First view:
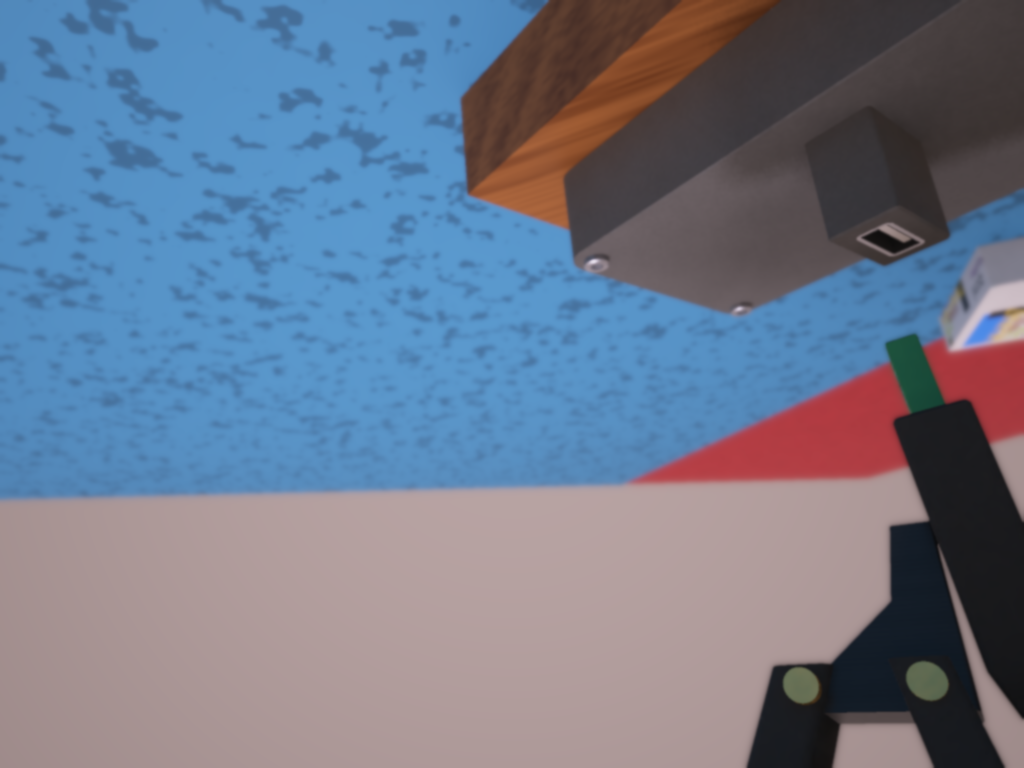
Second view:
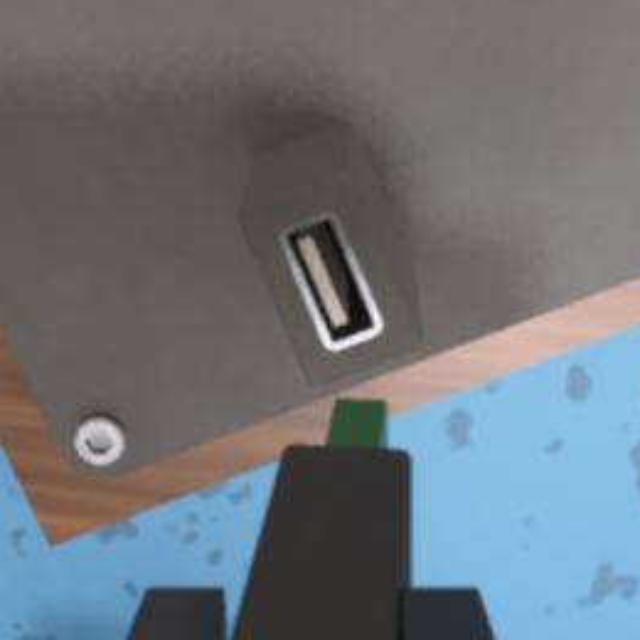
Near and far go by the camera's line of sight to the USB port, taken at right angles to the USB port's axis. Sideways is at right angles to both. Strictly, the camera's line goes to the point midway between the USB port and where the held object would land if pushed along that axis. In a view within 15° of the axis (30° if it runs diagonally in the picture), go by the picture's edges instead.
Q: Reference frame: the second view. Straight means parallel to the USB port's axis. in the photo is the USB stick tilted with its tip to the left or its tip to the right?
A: right
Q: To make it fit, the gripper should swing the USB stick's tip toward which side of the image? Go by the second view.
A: Left
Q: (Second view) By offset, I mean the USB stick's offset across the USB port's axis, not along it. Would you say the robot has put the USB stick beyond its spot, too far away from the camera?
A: Yes
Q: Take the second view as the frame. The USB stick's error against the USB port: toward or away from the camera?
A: Away
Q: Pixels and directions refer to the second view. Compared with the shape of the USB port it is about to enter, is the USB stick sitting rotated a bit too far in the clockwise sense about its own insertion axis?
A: Yes
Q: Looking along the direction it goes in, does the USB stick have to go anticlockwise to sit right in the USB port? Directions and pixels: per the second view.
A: Yes
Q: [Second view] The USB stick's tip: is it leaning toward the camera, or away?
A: toward
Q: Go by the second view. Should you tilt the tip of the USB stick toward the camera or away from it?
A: away
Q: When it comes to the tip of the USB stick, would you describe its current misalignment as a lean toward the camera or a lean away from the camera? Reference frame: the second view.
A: Toward
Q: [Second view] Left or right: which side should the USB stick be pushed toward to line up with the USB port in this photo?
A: left
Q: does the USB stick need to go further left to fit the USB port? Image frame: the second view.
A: yes
